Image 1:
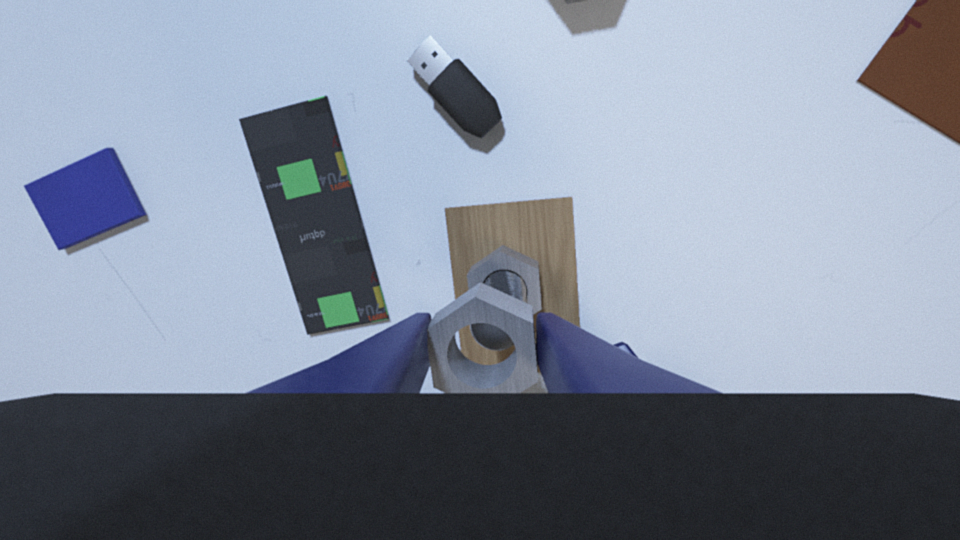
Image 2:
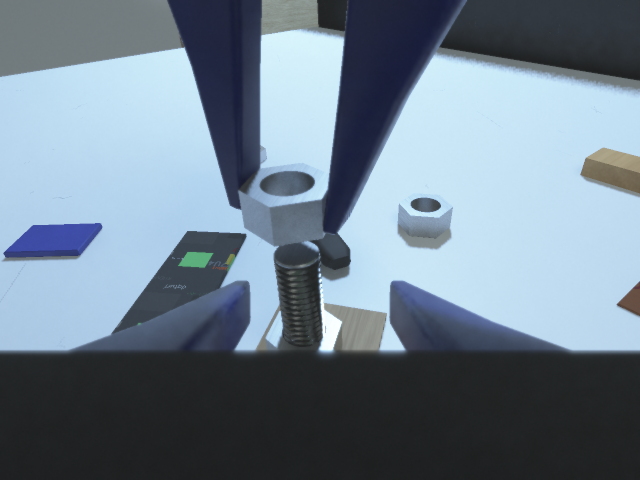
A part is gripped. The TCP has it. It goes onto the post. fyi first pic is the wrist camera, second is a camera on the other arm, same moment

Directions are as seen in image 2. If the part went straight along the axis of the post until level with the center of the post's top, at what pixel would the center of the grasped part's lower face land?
[293, 249]

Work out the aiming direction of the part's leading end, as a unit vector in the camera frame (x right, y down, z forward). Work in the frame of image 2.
[0.03, 0.82, 0.57]

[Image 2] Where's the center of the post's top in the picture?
[296, 252]

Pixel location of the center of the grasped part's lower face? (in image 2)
[290, 221]

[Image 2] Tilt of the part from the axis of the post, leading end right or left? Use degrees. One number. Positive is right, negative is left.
-1

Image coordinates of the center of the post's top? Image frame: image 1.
[495, 326]

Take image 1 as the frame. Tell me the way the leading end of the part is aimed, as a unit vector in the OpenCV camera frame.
[0.09, -0.22, 0.97]

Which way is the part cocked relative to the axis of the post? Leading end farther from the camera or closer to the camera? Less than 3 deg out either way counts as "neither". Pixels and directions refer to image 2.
neither

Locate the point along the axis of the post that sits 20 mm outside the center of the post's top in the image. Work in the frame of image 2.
[291, 199]

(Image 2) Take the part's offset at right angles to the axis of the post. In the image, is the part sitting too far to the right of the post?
No

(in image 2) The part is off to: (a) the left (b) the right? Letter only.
a

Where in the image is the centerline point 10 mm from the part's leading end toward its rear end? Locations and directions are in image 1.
[483, 350]

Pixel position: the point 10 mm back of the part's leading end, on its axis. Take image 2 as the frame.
[288, 193]

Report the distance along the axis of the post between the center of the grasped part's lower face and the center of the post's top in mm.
11.1 mm

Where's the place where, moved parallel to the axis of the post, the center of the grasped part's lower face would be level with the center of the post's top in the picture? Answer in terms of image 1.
[490, 321]

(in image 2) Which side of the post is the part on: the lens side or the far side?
the far side

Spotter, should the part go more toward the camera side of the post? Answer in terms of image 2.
Yes

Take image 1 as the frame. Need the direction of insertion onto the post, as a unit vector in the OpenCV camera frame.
[0.11, -0.22, 0.97]

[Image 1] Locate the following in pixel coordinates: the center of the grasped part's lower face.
[486, 335]
